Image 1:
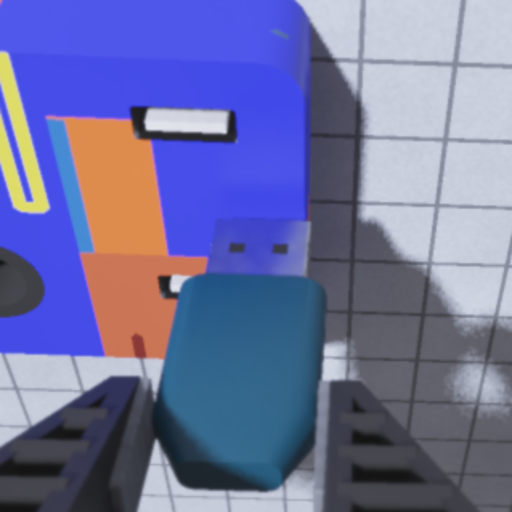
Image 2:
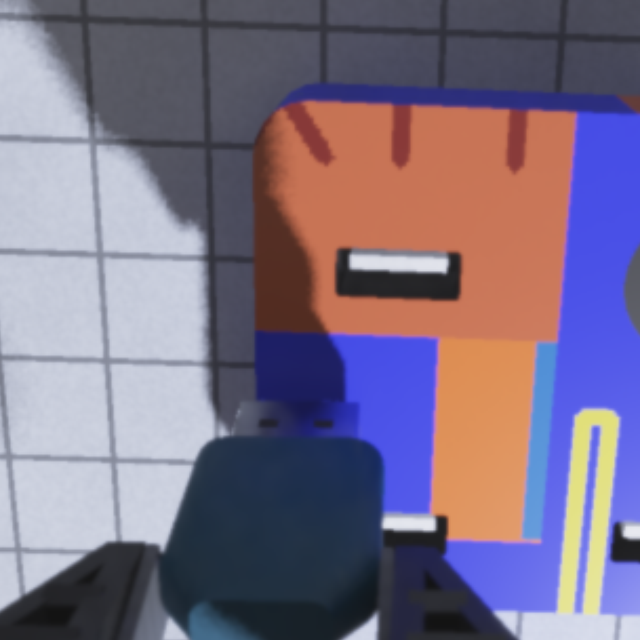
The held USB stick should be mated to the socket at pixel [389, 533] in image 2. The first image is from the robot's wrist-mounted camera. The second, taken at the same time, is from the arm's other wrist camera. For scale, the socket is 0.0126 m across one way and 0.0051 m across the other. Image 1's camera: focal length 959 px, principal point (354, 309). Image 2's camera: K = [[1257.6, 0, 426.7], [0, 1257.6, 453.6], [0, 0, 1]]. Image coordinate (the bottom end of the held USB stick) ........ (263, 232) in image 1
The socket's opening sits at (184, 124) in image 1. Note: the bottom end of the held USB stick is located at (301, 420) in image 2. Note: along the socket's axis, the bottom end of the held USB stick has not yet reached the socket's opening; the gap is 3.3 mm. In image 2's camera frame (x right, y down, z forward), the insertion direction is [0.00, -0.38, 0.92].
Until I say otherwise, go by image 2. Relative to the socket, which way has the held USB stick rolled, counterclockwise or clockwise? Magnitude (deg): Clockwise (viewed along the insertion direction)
counterclockwise, 1.3°

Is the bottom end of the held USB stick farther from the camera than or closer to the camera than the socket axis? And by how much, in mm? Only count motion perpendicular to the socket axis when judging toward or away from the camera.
closer, 12.9 mm

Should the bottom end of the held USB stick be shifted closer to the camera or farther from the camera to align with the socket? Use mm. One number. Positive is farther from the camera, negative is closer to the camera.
12.9

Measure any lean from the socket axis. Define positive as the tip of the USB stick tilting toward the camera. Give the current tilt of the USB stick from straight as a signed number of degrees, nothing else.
3.1
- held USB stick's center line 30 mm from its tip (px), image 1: (237, 416)
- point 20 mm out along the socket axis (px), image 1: (158, 242)
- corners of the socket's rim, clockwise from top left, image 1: (128, 105), (235, 109), (238, 143), (134, 139)
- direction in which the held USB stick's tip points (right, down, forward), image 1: [0.03, -0.71, 0.71]
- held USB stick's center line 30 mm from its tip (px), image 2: (272, 574)
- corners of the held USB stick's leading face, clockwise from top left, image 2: (240, 399), (360, 401), (360, 441), (242, 440)
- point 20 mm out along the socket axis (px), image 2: (384, 628)
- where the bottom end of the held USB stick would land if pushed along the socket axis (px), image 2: (304, 409)
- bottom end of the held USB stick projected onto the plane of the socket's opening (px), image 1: (265, 214)
